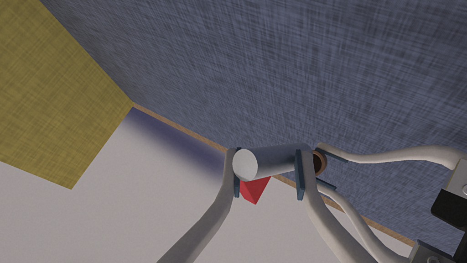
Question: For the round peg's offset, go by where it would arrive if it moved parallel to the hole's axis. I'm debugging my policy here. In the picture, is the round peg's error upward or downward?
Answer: Upward

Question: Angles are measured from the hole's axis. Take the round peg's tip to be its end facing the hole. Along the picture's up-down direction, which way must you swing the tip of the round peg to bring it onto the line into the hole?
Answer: Downward

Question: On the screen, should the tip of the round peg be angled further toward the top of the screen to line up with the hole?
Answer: No

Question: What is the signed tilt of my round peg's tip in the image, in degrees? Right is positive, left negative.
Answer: 22°

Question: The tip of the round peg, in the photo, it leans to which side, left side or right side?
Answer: right
